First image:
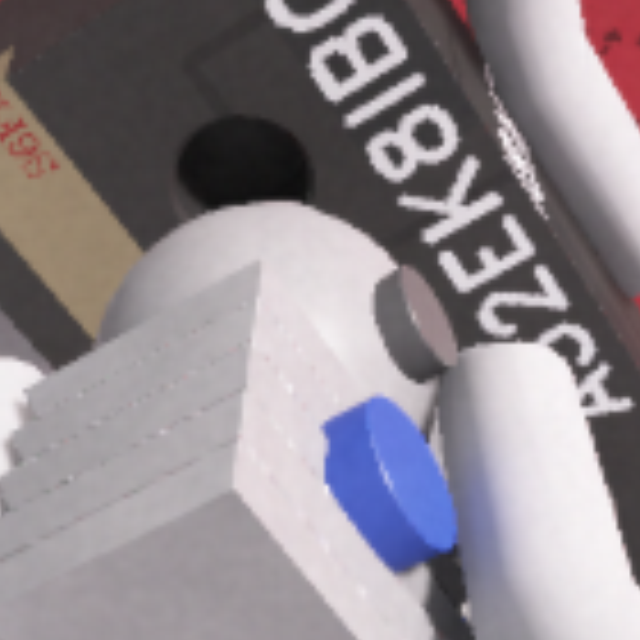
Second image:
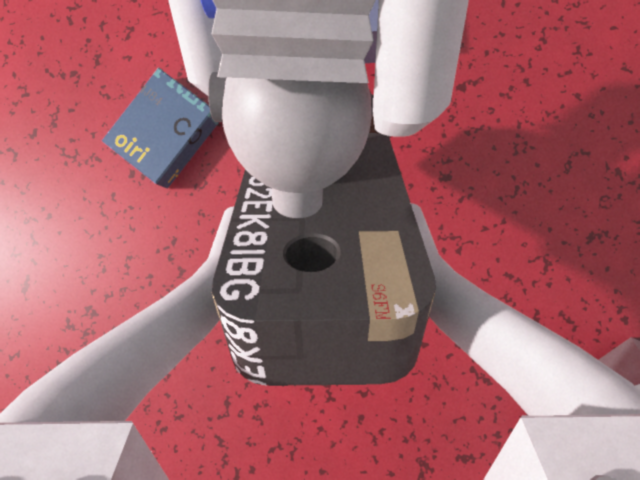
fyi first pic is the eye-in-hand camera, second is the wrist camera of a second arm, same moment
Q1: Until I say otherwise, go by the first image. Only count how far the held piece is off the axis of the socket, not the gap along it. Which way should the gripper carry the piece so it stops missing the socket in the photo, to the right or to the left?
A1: It should carry it to the left.
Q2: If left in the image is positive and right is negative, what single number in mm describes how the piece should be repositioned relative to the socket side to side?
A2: +2.2 mm
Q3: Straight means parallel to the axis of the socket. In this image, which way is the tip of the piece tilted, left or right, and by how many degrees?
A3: Right, 3.9 degrees
